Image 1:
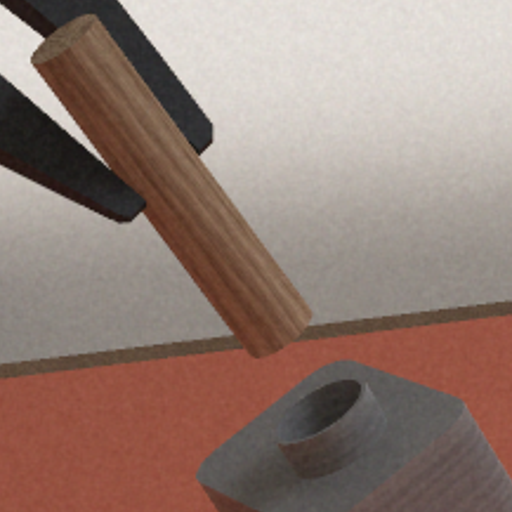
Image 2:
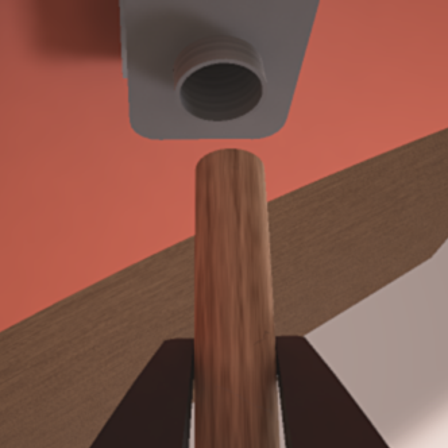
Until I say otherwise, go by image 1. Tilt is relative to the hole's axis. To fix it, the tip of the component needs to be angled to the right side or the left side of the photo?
It needs to be angled to the left side.
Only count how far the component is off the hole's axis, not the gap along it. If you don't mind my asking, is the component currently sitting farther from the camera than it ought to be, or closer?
closer
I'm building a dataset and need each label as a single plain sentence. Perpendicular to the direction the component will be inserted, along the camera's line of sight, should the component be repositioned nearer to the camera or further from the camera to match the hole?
It should be repositioned further from the camera.
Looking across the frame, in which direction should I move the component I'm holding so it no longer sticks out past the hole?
To the left.
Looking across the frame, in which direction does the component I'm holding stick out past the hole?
To the right.
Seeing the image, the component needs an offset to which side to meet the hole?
The left
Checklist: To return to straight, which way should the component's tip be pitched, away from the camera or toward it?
The tip should be pitched 2° toward the camera.
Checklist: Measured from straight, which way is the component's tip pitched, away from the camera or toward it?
The tip is pitched 2° away from the camera.
